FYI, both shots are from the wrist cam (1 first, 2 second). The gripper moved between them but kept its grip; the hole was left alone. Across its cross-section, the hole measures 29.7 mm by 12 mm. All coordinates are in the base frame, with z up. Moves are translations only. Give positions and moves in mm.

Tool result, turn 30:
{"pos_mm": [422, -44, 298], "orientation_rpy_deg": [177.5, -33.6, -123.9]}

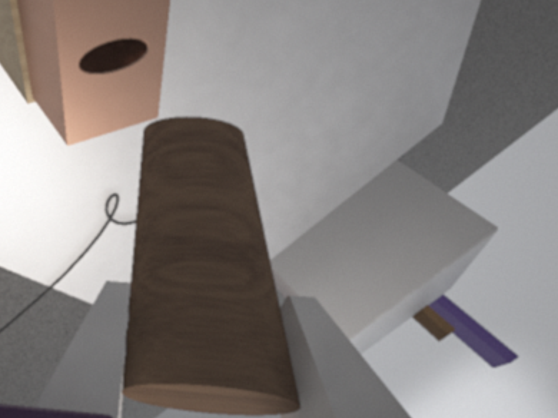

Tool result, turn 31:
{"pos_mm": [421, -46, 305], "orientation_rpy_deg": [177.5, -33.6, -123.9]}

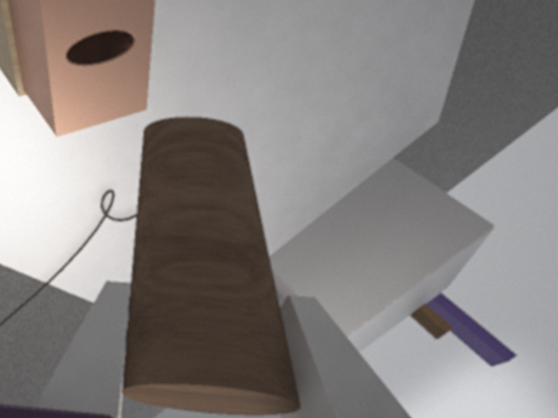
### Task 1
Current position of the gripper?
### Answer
[421, -46, 305]
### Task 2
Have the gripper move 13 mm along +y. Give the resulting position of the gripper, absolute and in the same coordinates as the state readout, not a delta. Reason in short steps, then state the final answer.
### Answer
Now at [421, -46, 305]
Move by [0, 13, 0]
x: 421 + 0 = 421
y: -46 + 13 = -33
z: 305 + 0 = 305
=> [421, -33, 305]
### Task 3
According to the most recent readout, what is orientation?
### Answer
[177.5, -33.6, -123.9]
